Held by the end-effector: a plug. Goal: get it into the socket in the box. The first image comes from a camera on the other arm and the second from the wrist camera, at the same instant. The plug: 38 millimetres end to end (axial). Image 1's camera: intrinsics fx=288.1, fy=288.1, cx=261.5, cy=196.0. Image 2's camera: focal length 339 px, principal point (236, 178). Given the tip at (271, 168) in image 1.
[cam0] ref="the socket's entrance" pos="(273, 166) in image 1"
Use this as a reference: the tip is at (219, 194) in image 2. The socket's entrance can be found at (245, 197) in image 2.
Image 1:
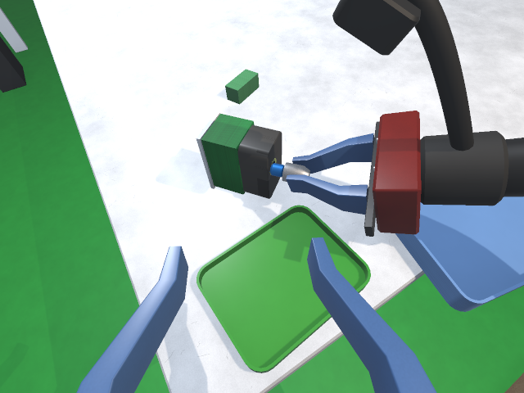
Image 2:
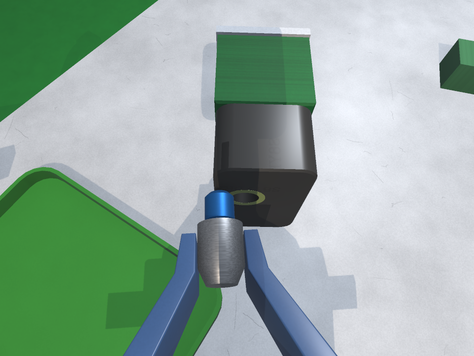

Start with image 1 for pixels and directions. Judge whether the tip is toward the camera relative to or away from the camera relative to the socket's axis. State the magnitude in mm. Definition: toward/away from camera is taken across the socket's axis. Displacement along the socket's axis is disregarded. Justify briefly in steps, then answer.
Image 1: tip at (271, 168), socket at (273, 166)
Image 2: tip at (219, 194), socket at (245, 197)
Let g be the gap along the axis, d the offset away from image 1's camera, and s the offset downward in image 1
s ≈ 2.5 mm
In image 1 it looks -1.3 mm out along the axis: 0.97 g + 0.25 d = -1.3
In image 2 it looks -11.4 mm across the axis (right is positive): 0.61 d - 0.8 s = -11.4
Solving: g = 2.6 mm, d = -15.4 mm
Answer: Toward, 15.4 mm
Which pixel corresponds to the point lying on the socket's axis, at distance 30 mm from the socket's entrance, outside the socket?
(300, 173)
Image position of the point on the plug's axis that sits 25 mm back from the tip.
(295, 173)
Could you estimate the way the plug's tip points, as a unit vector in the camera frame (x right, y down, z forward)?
[-0.95, -0.23, 0.22]
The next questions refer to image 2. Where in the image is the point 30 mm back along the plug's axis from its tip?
(221, 263)
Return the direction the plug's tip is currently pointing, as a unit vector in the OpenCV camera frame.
[-0.05, -0.90, 0.43]
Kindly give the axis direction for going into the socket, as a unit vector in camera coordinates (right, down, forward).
[0.01, -0.90, 0.43]
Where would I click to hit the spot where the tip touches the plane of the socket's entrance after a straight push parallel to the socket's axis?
(219, 188)
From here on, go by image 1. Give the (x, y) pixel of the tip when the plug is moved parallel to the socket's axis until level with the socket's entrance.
(268, 168)
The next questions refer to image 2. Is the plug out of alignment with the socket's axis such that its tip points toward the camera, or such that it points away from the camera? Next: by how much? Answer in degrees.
0°
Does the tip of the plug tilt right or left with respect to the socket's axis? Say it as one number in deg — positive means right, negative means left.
-4
